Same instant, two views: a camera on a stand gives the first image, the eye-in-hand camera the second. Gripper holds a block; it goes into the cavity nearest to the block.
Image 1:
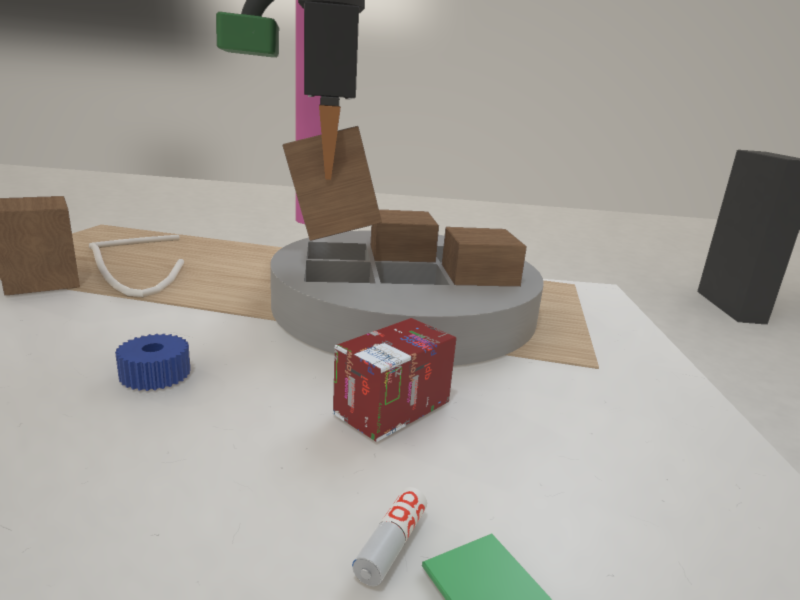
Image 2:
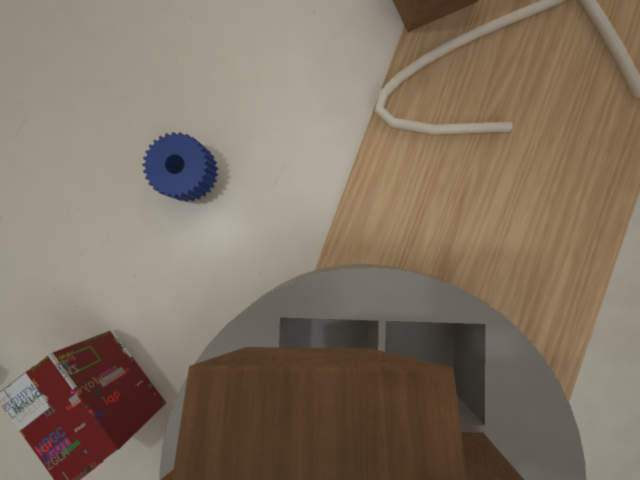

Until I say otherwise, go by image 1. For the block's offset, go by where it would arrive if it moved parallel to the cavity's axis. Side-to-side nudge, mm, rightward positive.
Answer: -4 mm
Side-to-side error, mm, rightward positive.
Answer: 4 mm
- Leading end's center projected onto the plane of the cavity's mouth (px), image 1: [343, 274]
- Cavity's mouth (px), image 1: [339, 271]
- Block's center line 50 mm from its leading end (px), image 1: [329, 166]
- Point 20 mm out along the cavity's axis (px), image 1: [340, 249]
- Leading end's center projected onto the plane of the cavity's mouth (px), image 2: [310, 374]
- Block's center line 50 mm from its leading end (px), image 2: [315, 474]
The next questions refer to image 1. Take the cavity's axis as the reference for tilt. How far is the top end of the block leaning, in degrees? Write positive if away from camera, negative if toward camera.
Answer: +5°
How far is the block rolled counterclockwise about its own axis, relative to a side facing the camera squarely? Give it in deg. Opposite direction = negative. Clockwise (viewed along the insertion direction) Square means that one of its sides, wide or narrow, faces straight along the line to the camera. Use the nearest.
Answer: -1
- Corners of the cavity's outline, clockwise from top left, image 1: [306, 260], [370, 261], [375, 283], [303, 281]
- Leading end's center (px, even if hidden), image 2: [306, 418]
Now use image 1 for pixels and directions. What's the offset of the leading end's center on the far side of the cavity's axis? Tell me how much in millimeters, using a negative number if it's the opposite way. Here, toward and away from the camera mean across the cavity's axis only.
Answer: -10
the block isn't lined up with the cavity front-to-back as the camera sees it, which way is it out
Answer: forward, toward the camera
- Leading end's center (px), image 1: [345, 226]
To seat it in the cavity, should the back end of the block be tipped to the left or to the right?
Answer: right
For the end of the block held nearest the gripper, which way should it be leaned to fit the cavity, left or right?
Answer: right
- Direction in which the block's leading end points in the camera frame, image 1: [0.23, 0.93, 0.29]
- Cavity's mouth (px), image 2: [327, 369]
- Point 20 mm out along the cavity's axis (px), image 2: [328, 385]
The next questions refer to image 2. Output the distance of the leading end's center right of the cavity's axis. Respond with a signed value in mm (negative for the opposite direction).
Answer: -10
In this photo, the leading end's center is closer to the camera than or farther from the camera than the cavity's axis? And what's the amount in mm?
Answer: Farther, 4 mm
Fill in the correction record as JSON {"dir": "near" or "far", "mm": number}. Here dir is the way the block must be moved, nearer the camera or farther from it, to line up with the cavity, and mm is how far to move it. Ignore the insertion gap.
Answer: {"dir": "near", "mm": 4}
